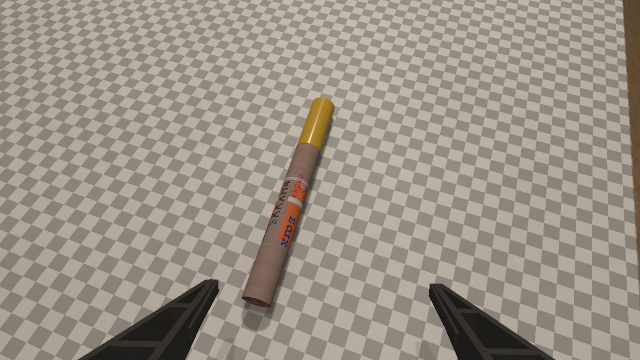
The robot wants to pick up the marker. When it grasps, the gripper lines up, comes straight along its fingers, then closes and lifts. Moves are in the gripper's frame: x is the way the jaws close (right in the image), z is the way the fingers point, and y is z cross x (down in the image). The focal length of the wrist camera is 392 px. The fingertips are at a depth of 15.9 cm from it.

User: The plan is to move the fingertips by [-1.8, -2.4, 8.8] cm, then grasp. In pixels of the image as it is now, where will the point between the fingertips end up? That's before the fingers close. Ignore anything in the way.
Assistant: [295, 179]

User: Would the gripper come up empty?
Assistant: No

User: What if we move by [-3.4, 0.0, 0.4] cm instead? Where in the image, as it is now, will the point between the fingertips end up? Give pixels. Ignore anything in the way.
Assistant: [240, 281]

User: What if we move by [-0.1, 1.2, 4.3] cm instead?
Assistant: [321, 268]

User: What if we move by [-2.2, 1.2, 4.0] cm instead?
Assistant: [281, 269]

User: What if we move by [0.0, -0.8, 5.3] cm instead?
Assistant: [324, 223]

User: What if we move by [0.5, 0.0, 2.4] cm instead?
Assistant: [335, 262]

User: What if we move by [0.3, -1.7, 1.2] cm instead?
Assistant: [332, 237]

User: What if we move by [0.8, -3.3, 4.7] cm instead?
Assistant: [341, 181]
